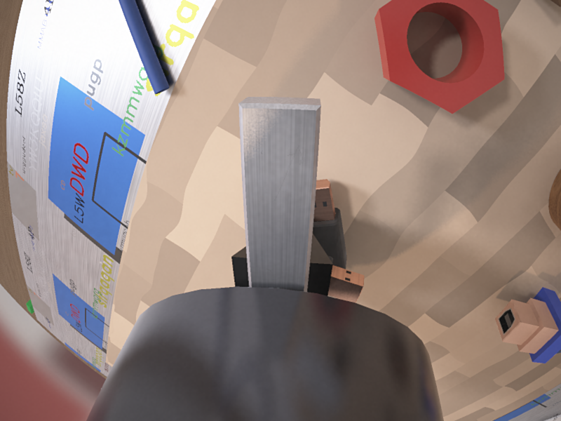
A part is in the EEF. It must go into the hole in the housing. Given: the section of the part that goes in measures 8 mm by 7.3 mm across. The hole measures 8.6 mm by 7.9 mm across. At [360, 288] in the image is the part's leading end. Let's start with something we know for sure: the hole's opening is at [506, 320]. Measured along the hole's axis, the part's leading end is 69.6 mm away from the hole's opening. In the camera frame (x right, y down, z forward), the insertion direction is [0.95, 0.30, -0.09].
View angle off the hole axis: 47°
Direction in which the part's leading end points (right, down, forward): [0.94, 0.31, -0.12]
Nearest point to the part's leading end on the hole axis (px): [360, 280]
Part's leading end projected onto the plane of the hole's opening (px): [509, 327]
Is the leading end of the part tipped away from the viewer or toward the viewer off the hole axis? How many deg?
Toward, 2°
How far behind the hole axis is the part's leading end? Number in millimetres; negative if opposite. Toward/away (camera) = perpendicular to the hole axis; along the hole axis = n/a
-2.9
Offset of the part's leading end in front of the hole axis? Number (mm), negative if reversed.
+2.9
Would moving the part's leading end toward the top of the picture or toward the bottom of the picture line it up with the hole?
Up
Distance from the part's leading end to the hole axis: 3.8 mm
